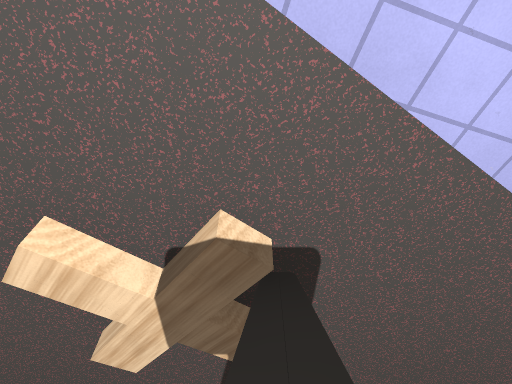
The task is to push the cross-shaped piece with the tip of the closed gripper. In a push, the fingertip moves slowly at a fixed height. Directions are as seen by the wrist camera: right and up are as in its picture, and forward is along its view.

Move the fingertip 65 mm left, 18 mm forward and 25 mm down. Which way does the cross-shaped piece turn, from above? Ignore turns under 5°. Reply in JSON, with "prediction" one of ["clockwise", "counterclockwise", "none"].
{"prediction": "counterclockwise"}
